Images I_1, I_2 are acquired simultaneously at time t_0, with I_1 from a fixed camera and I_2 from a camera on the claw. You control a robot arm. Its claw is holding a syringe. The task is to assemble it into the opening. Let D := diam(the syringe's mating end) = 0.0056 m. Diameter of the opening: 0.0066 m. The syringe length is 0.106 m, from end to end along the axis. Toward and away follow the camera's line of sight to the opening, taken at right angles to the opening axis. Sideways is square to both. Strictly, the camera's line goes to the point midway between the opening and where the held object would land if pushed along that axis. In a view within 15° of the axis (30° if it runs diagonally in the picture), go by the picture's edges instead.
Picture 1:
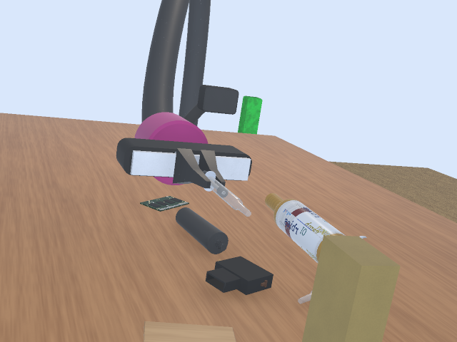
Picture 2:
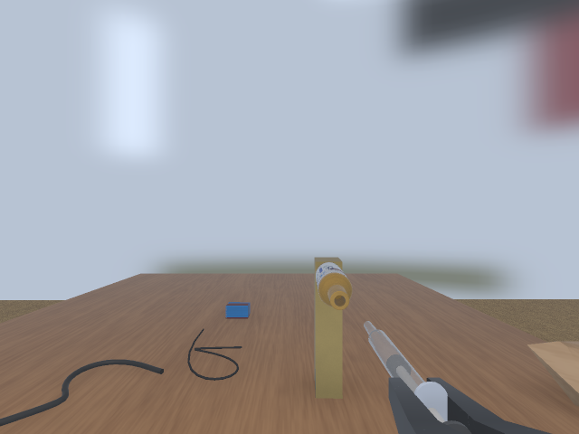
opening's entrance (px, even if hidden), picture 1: [271, 199]
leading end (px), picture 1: [248, 213]
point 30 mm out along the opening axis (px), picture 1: [257, 188]
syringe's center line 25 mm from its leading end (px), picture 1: [236, 203]
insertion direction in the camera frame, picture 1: [0.31, 0.27, -0.91]
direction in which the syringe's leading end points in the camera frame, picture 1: [0.36, 0.26, -0.90]
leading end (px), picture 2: [367, 324]
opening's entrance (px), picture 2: [339, 300]
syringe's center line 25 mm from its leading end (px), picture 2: [378, 340]
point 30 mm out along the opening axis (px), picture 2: [345, 314]
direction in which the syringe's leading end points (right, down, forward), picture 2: [0.00, 0.00, 1.00]
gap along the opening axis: 3.1 mm
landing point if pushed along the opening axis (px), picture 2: [366, 323]
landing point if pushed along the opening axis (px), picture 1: [249, 215]

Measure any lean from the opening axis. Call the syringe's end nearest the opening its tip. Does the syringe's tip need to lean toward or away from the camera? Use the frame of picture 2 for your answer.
It needs to lean away from the camera.

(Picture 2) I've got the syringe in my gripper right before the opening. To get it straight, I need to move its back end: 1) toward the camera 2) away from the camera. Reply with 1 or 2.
1

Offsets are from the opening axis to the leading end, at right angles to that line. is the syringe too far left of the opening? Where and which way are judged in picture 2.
no

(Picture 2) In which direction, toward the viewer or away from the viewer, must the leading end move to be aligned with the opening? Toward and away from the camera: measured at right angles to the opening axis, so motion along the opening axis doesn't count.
toward

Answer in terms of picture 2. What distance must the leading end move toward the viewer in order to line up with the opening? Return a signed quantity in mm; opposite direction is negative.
18.5
